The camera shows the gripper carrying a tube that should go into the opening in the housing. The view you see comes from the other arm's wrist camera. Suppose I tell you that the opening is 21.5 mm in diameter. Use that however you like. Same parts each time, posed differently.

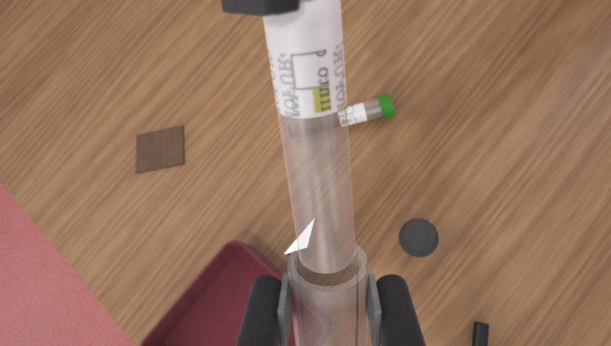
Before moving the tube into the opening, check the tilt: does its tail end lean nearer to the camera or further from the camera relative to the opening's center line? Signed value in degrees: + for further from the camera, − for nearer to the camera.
-0.9
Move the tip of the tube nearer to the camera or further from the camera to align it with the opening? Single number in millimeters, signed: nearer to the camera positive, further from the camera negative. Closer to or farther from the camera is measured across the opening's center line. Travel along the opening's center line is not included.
-0.1
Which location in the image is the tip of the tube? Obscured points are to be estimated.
(327, 255)
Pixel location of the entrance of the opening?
(327, 261)

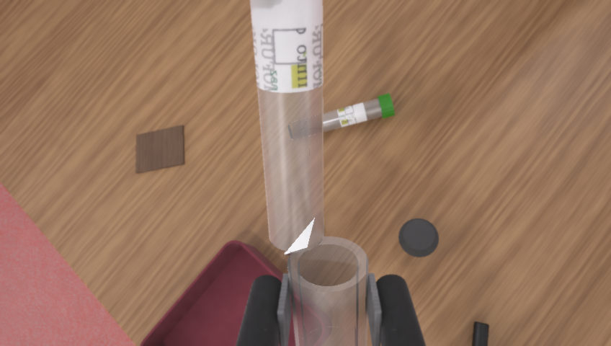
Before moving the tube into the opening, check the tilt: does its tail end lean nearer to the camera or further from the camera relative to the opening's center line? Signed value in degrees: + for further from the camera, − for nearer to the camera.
2.1
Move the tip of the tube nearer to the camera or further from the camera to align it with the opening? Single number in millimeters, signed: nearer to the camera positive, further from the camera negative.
6.9
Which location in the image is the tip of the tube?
(296, 237)
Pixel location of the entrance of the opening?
(327, 261)

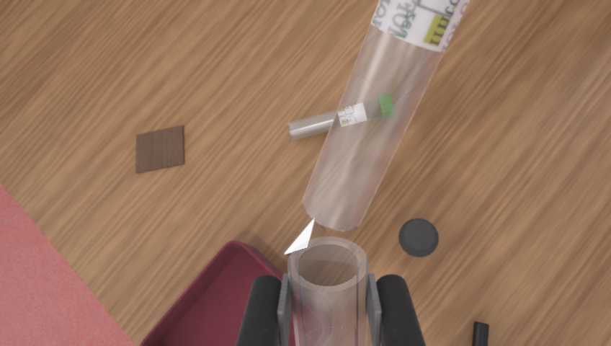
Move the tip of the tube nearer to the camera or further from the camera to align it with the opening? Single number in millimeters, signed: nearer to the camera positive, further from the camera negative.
-4.8
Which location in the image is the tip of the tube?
(331, 212)
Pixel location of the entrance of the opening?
(327, 261)

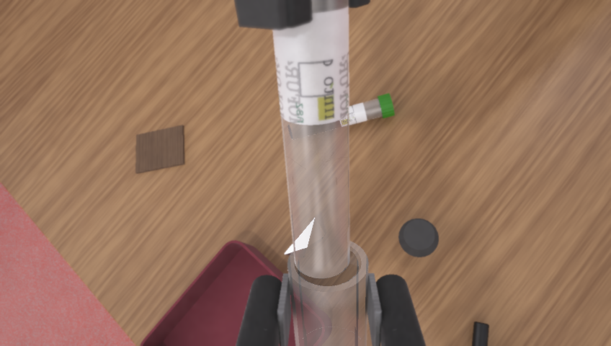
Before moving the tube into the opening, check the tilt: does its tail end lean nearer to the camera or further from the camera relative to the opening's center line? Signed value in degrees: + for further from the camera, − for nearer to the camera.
0.0
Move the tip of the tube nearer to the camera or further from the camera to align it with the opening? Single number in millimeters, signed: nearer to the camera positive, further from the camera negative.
0.5
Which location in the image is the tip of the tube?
(322, 260)
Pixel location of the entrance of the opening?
(327, 261)

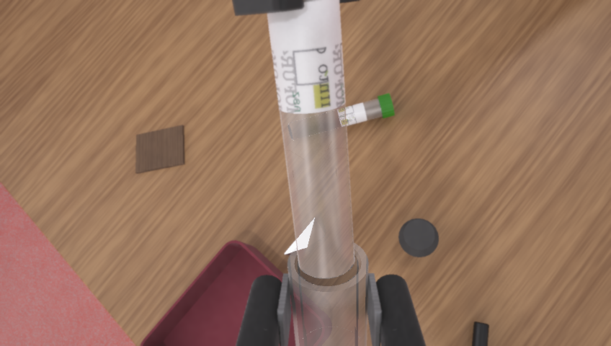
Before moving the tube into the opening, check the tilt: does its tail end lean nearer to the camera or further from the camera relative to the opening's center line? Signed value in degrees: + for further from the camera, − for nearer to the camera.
6.5
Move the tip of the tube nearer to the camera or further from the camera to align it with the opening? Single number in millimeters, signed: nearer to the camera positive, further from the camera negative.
-1.8
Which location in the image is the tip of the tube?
(326, 262)
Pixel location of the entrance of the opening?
(327, 261)
